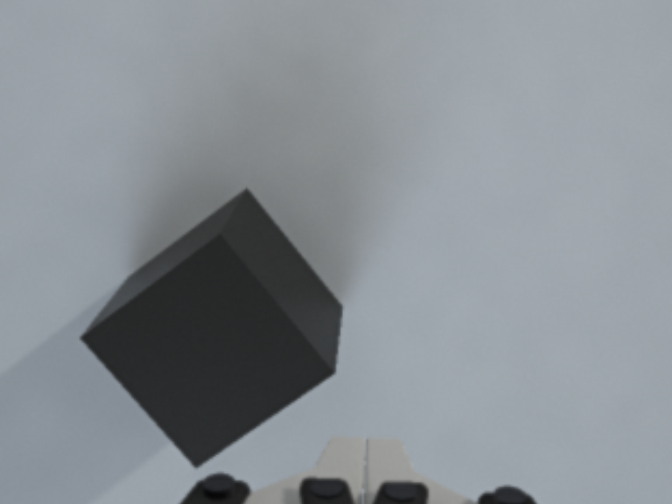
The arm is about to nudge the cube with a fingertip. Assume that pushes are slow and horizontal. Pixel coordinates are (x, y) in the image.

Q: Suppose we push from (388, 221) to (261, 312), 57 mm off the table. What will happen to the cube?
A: It slides along with almost no turn.
